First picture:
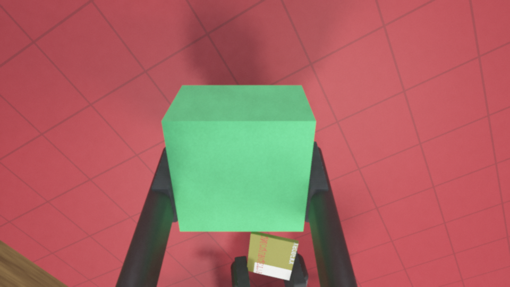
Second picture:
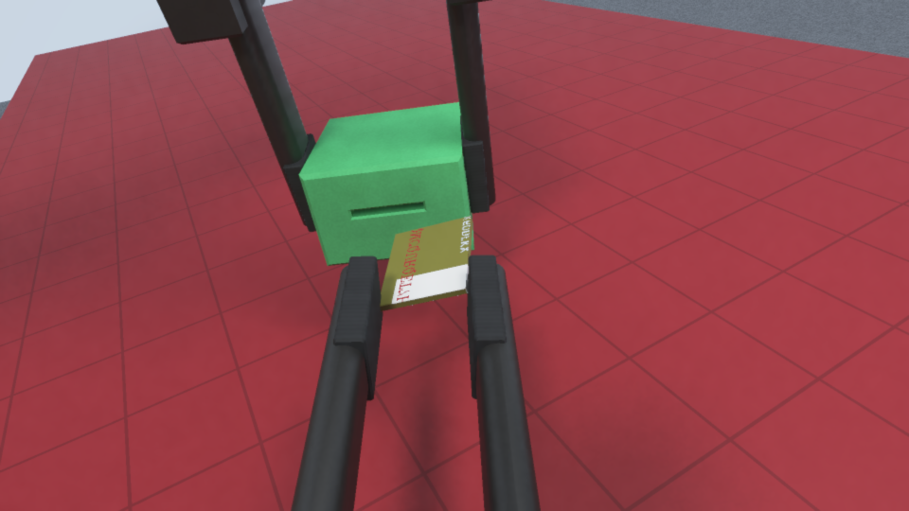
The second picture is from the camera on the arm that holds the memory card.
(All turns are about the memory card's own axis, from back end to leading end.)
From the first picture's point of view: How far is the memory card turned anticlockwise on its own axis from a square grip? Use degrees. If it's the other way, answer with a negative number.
-19
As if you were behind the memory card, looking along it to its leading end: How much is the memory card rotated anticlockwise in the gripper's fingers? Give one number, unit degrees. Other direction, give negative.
19
